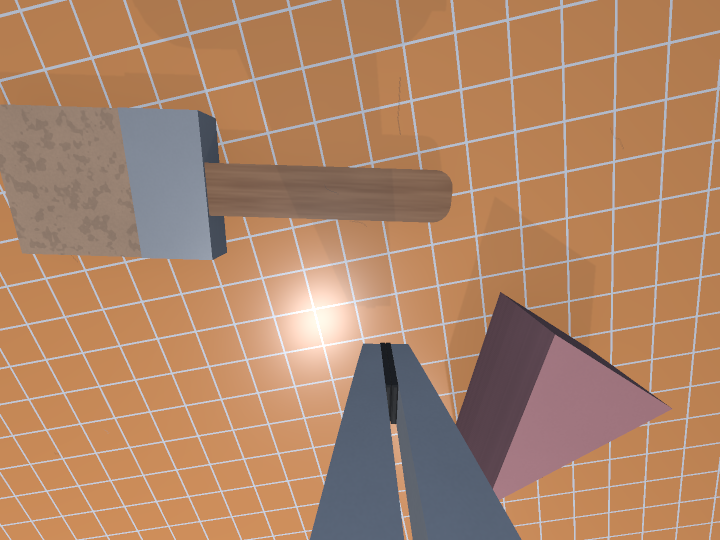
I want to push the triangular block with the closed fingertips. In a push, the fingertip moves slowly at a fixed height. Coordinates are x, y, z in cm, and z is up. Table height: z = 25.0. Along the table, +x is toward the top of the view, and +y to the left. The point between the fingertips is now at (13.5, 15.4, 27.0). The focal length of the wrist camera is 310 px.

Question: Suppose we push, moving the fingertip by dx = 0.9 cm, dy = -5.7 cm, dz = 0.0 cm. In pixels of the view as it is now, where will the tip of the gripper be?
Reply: (537, 337)

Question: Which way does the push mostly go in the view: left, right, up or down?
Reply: right

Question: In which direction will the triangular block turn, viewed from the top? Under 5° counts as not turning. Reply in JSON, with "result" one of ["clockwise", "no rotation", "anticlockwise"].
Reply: {"result": "clockwise"}
